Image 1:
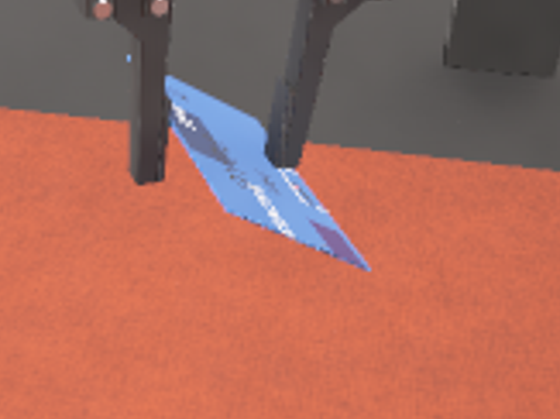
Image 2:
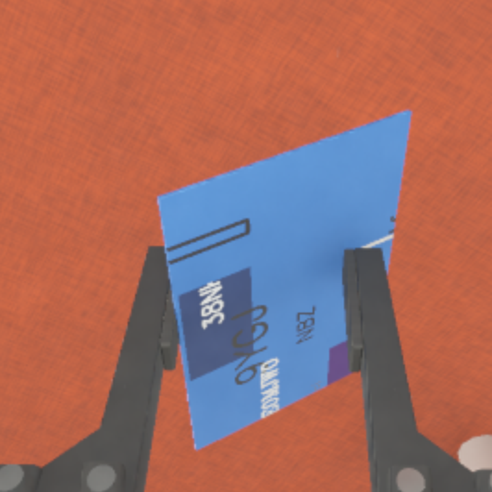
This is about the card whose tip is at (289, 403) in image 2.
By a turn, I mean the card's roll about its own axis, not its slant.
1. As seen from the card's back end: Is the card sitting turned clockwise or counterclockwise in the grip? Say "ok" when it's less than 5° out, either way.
Counterclockwise
